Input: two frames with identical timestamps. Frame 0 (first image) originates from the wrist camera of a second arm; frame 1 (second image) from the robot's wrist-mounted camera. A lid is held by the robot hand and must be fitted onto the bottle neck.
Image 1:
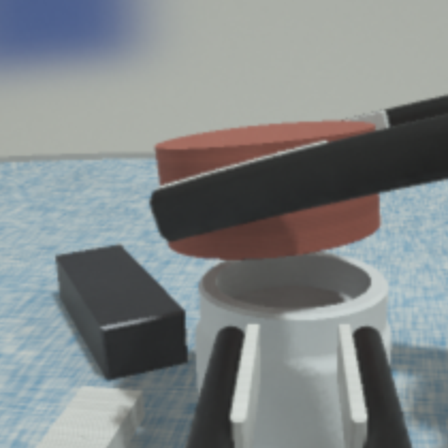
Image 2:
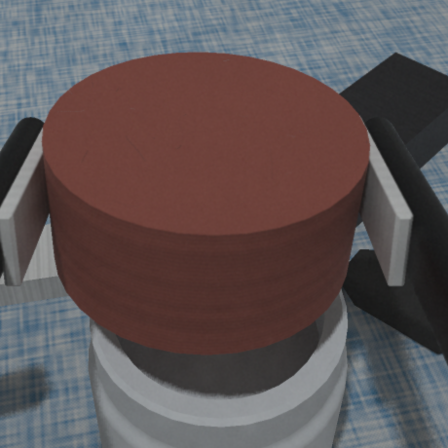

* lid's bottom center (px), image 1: (273, 231)
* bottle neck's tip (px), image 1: (293, 278)
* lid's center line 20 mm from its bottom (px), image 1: (265, 146)
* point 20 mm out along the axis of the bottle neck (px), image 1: (294, 198)
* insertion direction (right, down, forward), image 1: [-0.01, 0.89, 0.46]
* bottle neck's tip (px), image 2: (218, 304)
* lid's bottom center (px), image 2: (201, 241)
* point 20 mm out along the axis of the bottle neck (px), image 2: (219, 227)
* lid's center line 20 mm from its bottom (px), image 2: (205, 144)
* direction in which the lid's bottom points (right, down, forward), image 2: [-0.03, 0.82, 0.58]
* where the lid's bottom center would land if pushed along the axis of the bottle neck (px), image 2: (201, 286)
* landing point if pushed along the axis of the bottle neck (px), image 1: (273, 280)
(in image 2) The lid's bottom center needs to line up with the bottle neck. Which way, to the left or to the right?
right
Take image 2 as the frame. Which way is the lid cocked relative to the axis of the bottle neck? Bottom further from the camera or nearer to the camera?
nearer
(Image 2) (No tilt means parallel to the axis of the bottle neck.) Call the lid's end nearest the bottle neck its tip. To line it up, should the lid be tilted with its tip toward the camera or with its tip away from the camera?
Tilt it 6° with its tip away from the camera.
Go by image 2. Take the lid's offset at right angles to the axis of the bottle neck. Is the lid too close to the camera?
No.
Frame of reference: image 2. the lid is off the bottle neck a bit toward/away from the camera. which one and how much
away, 3.9 mm
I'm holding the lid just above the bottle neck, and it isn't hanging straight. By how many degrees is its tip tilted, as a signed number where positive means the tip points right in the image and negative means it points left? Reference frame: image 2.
-2°
